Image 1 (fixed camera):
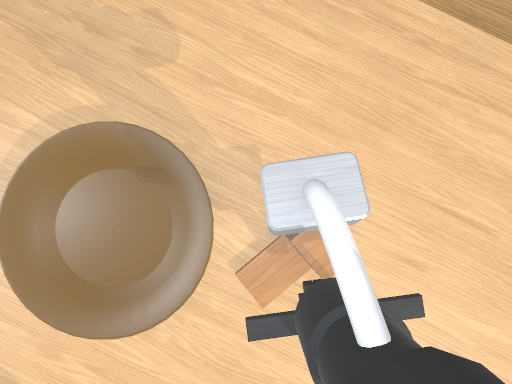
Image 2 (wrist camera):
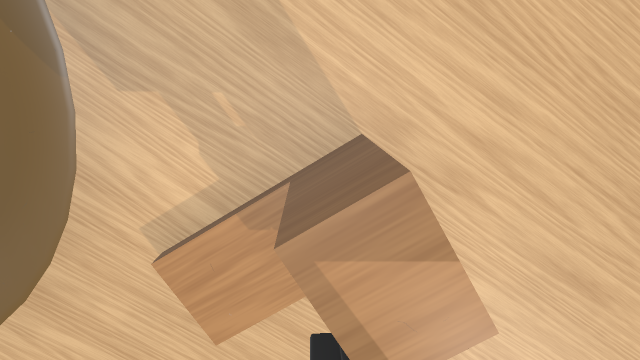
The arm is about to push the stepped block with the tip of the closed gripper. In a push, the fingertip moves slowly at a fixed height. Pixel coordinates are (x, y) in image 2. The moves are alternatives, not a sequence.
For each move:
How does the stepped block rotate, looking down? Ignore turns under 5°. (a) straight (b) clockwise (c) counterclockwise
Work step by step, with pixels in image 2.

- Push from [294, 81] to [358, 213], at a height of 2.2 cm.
Center of mass: [334, 240]
Looking along the push, its line passes 1.2 cm left of the center of mass.
Pushing on the left turns it clockwise.
Answer: b

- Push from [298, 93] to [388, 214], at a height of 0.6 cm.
Center of mass: [334, 240]
Looking along the push, its line passes 2.1 cm left of the center of mass.
Pushing on the left turns it clockwise.
Answer: b

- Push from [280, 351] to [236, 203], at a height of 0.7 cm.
Center of mass: [334, 240]
Looking along the push, its line passes 3.7 cm left of the center of mass.
Pushing on the left turns it clockwise.
Answer: b
